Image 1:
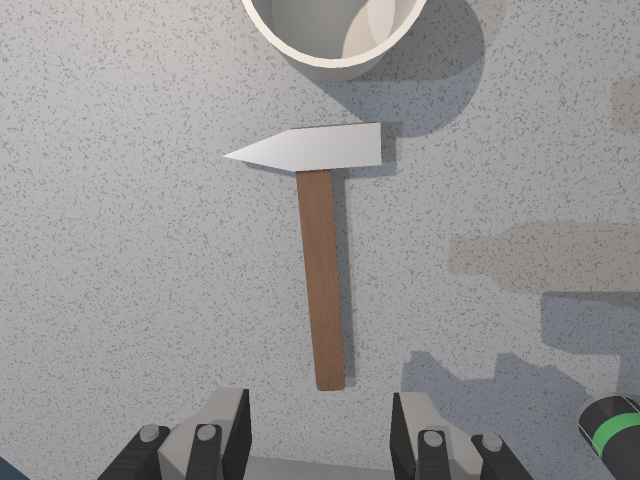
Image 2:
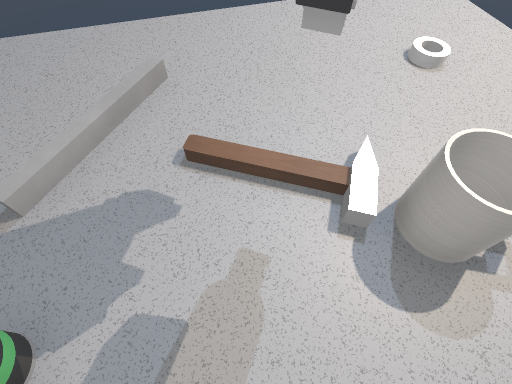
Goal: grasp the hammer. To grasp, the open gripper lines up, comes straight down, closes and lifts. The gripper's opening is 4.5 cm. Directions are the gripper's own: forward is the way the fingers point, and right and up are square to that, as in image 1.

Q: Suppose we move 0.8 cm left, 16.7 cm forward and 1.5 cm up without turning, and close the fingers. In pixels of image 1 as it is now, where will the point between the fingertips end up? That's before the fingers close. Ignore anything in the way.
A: [315, 223]

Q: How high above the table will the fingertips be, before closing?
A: 1.2 cm

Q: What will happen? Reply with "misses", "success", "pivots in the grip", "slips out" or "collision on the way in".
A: success

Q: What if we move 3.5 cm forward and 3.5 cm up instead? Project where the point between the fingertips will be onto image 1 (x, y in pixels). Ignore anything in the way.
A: [323, 273]
